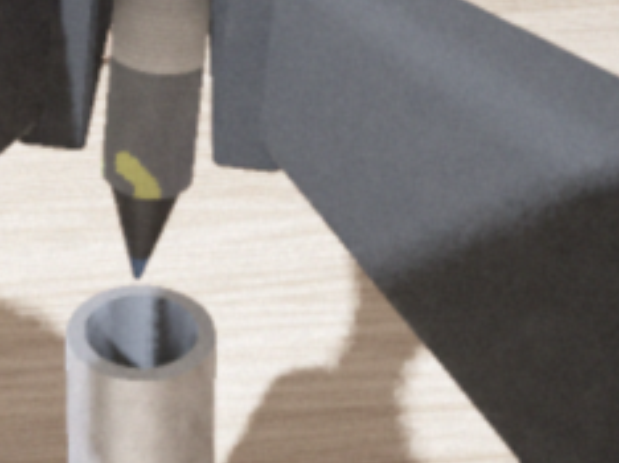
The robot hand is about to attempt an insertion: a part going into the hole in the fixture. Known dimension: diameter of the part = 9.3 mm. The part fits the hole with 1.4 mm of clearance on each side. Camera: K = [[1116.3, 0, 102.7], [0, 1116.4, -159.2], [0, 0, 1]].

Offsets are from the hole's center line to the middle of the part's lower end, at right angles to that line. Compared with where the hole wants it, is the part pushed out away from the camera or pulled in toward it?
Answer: Pulled in

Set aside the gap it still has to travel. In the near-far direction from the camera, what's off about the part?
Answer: It's too near the camera.

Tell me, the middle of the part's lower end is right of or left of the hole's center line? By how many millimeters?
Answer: 0.4 mm left

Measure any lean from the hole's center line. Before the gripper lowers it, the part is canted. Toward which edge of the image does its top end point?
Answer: Right

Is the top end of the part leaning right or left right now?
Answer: Right
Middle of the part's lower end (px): (137, 277)
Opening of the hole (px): (141, 329)
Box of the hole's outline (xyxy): [84, 294, 198, 368]
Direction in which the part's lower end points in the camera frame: [-0.07, 0.97, 0.22]
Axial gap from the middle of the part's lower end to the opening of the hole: 8.7 mm
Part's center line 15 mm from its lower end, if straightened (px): (136, 141)
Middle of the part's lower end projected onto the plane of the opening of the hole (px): (137, 352)
